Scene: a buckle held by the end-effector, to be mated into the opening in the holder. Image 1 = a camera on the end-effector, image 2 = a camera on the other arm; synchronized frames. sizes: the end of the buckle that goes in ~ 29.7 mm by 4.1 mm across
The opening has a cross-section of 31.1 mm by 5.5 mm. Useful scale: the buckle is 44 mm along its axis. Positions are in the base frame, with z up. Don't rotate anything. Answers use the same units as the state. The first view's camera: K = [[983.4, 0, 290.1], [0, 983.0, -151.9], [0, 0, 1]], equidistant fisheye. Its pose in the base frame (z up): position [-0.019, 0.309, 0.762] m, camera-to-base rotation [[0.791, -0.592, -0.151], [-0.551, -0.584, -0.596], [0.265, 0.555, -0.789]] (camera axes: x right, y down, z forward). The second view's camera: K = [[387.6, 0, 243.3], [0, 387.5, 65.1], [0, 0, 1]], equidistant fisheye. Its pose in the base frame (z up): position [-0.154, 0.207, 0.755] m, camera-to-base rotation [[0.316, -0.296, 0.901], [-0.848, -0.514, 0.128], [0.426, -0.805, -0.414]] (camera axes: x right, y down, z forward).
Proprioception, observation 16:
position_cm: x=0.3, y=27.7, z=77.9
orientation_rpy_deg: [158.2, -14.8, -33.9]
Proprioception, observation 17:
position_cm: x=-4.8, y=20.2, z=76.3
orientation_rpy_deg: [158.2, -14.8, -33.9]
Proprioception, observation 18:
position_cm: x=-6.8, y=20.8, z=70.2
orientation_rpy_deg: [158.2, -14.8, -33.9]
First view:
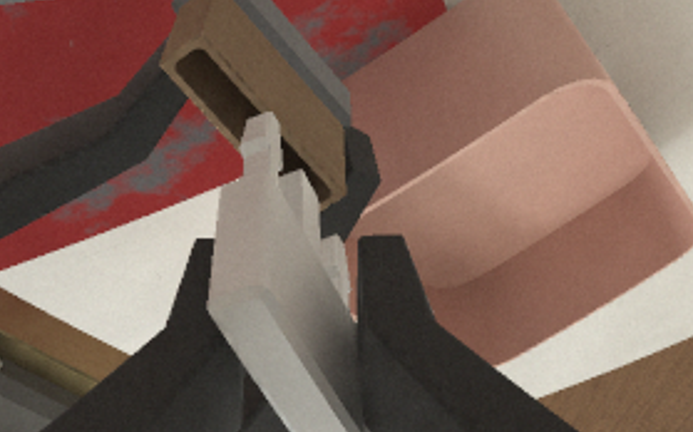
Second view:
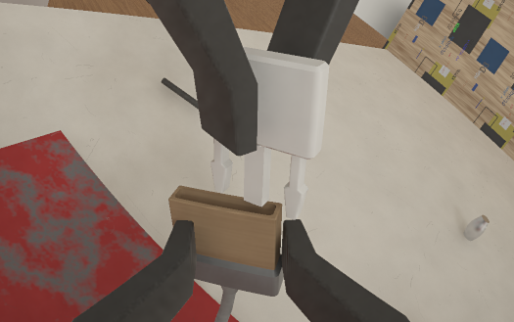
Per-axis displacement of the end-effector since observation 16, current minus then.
x=-7.1, y=-6.9, z=-7.7
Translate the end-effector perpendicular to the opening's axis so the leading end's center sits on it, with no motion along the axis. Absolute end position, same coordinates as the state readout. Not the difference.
x=-6.8, y=21.7, z=69.7
